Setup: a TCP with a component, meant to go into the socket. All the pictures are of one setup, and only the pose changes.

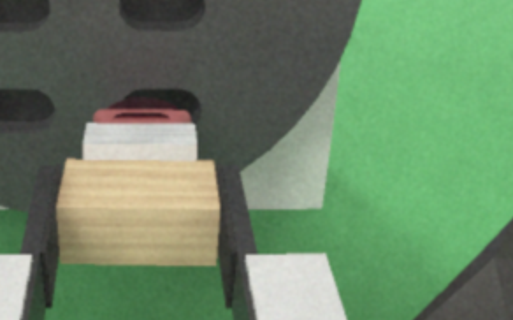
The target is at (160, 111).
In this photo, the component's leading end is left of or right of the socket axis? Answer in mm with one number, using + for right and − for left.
-4.7
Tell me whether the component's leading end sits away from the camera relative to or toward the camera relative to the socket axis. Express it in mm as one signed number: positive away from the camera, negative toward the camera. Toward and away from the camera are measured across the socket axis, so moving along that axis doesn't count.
-1.0
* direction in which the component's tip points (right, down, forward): [0.02, -0.46, 0.89]

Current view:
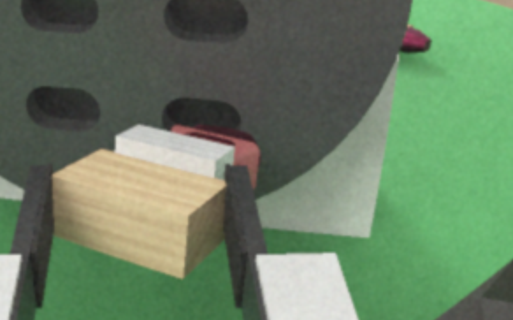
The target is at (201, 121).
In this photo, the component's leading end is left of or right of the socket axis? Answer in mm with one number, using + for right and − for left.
+10.0
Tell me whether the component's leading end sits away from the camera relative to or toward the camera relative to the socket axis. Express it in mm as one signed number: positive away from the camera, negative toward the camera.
+0.2
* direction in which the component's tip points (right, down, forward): [0.51, -0.27, 0.82]

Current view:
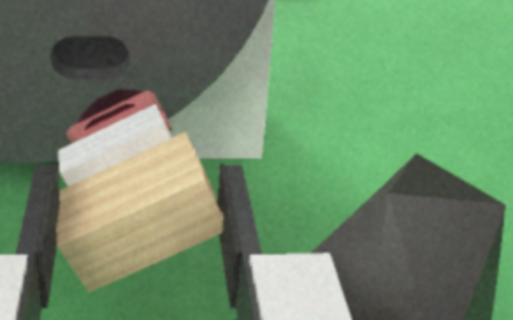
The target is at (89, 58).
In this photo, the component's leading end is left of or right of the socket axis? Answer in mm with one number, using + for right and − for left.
+7.2
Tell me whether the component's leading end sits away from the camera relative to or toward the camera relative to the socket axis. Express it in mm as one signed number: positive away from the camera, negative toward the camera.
+7.2
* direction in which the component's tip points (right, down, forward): [-0.14, -0.48, 0.87]

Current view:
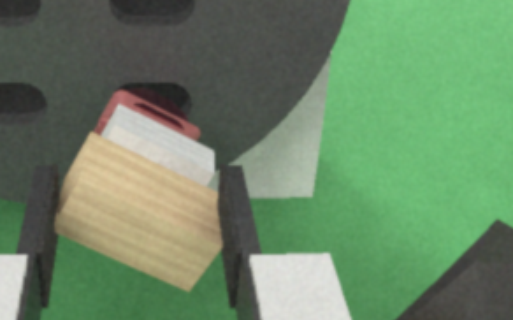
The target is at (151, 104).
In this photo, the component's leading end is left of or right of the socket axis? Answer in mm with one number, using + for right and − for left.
+0.2
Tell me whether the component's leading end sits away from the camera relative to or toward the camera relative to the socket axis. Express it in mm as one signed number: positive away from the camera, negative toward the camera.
-1.7
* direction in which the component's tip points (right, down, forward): [0.07, -0.49, 0.87]

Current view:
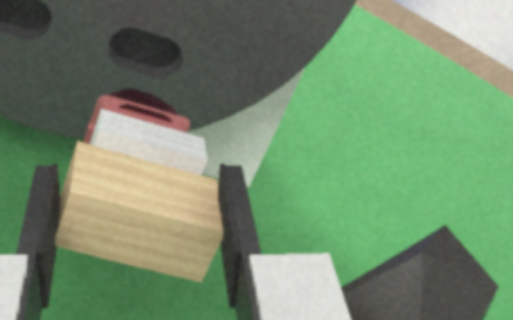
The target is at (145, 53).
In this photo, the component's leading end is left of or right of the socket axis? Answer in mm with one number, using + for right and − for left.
-1.9
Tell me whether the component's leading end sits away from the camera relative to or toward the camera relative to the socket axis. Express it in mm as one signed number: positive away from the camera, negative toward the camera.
+5.2
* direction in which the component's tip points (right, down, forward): [0.00, -0.49, 0.87]

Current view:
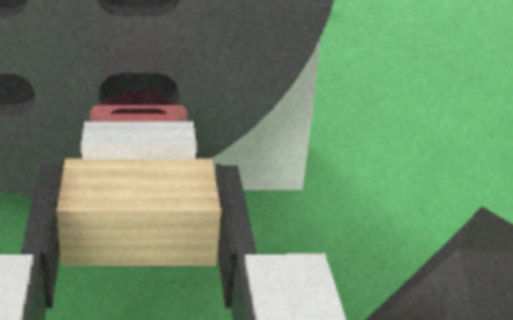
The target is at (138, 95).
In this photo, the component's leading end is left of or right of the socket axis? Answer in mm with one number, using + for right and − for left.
0.0
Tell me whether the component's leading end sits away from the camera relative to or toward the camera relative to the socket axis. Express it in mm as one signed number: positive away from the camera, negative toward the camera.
0.0
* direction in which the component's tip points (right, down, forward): [0.00, -0.49, 0.87]

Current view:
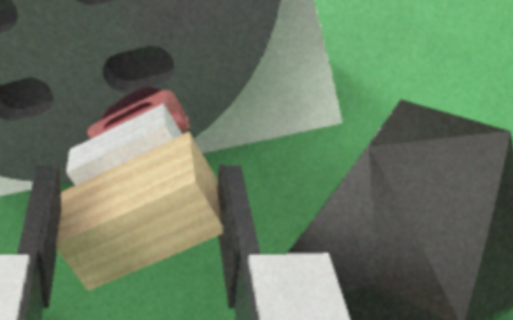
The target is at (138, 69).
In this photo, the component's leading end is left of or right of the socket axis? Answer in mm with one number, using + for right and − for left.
+2.7
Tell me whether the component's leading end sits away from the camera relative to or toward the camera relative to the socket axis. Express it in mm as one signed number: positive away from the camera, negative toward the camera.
-2.7
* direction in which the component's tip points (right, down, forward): [0.00, -0.49, 0.87]

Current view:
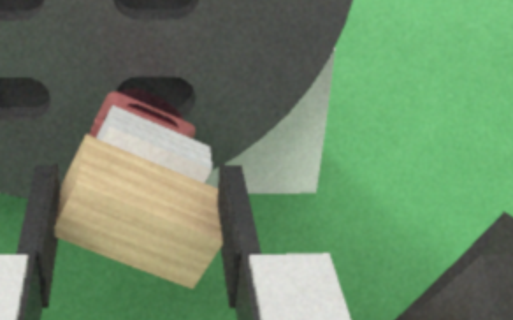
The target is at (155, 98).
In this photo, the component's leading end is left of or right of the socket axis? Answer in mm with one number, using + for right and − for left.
-2.5
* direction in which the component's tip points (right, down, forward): [0.04, -0.49, 0.87]
